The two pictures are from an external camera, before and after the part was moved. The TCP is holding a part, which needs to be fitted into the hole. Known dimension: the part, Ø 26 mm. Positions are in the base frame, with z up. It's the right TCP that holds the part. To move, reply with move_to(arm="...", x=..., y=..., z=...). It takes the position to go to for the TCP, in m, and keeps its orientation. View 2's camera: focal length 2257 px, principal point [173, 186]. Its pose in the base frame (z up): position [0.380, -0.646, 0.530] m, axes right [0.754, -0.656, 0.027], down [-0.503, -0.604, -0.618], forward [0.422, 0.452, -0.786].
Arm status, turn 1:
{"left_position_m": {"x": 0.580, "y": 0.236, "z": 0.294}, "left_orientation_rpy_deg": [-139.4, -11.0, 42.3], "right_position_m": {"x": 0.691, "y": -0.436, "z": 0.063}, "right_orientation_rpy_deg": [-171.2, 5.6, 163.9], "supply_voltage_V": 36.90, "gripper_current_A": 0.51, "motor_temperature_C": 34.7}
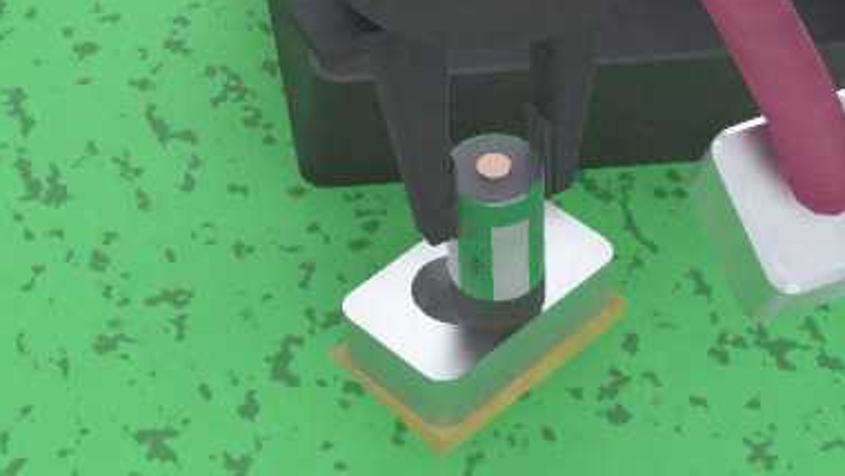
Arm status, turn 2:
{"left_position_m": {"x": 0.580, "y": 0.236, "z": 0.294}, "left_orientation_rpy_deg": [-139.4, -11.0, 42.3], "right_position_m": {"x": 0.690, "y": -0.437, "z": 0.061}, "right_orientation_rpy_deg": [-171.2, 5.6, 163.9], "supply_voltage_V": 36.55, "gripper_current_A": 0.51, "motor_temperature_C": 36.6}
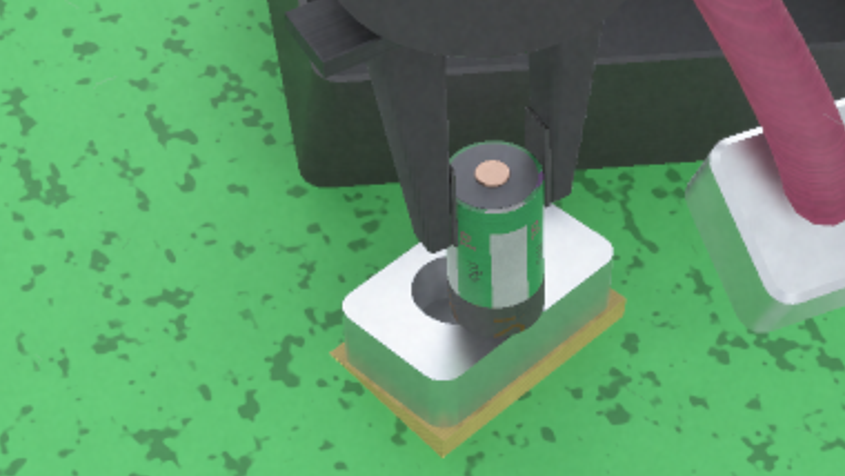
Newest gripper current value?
0.51 A
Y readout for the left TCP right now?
0.236
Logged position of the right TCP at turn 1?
{"x": 0.691, "y": -0.436, "z": 0.063}
